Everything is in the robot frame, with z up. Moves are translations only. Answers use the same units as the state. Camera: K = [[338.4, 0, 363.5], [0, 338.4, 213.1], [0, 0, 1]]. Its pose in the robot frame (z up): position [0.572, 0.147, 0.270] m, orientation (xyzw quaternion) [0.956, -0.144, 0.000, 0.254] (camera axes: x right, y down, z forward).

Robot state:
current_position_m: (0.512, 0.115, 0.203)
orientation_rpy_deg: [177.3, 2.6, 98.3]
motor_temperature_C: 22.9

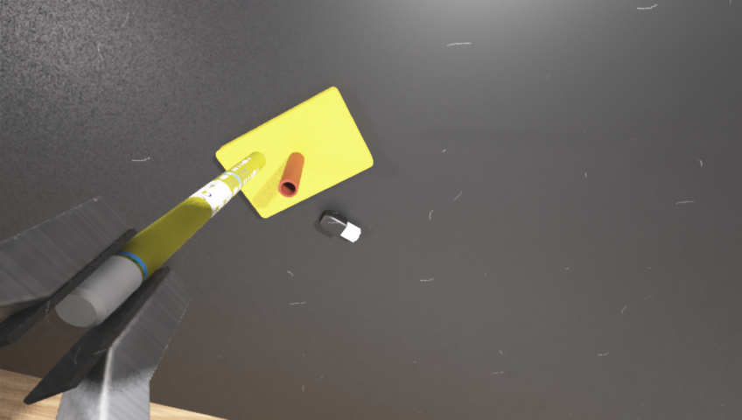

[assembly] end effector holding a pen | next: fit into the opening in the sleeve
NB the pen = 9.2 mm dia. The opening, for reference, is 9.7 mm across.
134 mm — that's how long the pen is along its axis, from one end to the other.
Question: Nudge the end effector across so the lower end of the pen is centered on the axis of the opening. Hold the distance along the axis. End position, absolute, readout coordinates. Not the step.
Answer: (0.510, 0.084, 0.203)
